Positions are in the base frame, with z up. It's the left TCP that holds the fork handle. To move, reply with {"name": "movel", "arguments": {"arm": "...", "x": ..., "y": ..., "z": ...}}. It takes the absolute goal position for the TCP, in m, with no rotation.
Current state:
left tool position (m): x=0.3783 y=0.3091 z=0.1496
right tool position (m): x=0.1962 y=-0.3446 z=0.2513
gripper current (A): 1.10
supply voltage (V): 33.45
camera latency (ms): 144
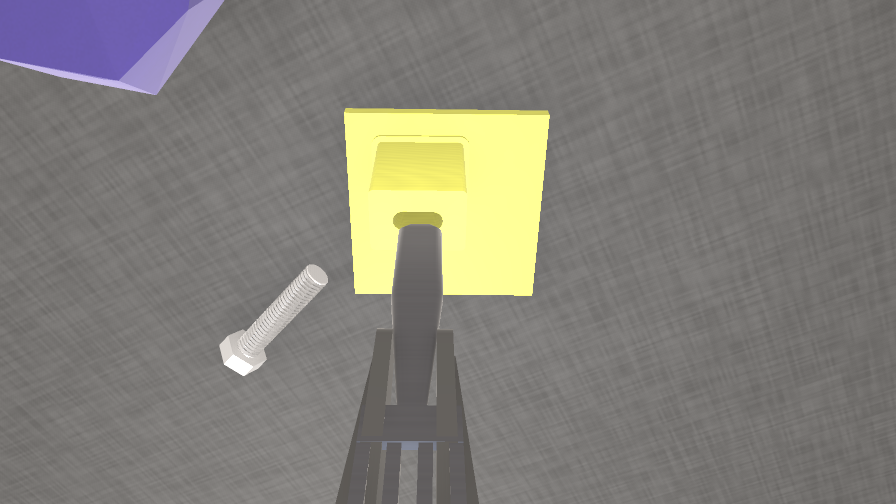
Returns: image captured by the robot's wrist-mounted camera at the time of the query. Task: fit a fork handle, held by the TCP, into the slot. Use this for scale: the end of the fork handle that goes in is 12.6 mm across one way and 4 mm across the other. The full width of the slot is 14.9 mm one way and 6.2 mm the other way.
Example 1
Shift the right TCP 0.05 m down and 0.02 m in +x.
{"name": "movel", "arguments": {"arm": "right", "x": 0.2162, "y": -0.3446, "z": 0.2013}}

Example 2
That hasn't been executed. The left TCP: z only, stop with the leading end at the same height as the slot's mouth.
{"name": "movel", "arguments": {"arm": "left", "x": 0.3783, "y": 0.3091, "z": 0.1481}}
